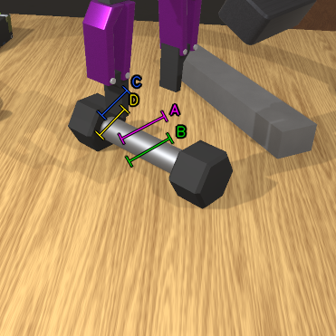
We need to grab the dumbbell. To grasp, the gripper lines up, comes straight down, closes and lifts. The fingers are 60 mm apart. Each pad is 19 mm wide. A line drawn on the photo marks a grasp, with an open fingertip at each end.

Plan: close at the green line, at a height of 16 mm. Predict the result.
It's held firmly, and lifts cleanly.
